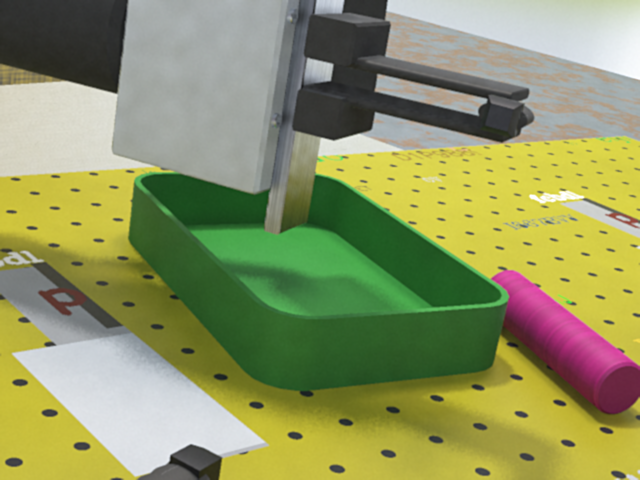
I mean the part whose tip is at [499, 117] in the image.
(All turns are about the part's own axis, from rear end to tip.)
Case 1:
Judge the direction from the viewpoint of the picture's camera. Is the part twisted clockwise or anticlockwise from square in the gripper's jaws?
clockwise
